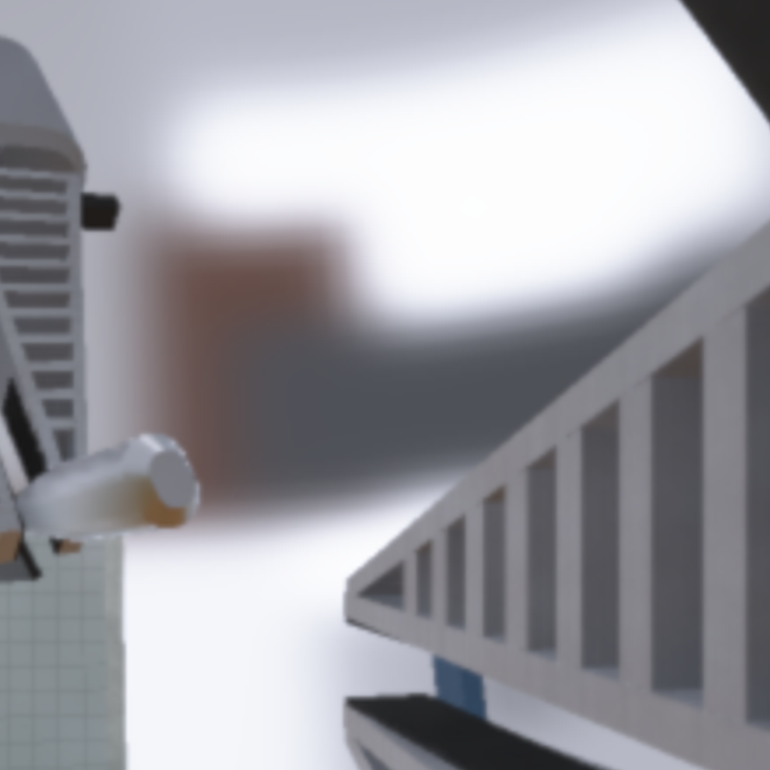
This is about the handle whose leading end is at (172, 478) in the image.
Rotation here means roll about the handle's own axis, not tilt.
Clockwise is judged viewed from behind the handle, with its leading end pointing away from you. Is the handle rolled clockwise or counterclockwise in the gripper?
Clockwise

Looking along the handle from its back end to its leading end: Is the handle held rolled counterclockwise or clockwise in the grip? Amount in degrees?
Clockwise, 19.9°

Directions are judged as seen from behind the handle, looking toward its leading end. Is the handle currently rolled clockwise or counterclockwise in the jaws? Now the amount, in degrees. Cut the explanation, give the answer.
Clockwise, 19.9°
